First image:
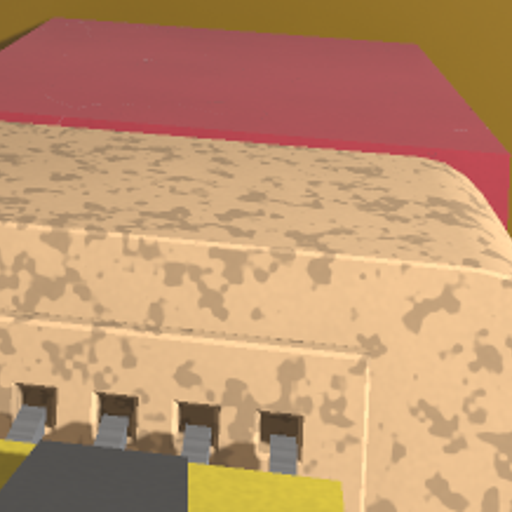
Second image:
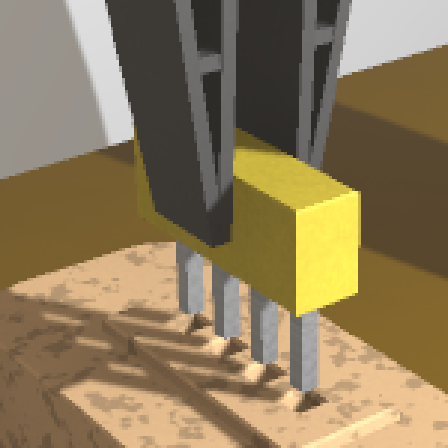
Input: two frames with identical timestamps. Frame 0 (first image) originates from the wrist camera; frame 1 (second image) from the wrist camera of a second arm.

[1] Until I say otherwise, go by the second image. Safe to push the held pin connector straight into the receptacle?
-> Yes. It's lined up and straight, so slide it straight in.
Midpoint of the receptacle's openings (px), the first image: (154, 422)
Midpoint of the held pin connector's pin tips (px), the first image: (156, 433)
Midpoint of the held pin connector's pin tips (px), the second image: (245, 346)
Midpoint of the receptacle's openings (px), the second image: (244, 359)
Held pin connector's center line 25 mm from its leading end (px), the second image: (241, 163)
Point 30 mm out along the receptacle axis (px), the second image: (240, 139)
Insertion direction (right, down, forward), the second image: [-0.04, 0.90, 0.44]
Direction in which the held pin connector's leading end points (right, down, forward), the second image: [-0.04, 0.90, 0.44]
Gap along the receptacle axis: 2.1 mm
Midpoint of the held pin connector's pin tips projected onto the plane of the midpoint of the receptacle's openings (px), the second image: (245, 360)
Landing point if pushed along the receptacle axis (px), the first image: (158, 423)
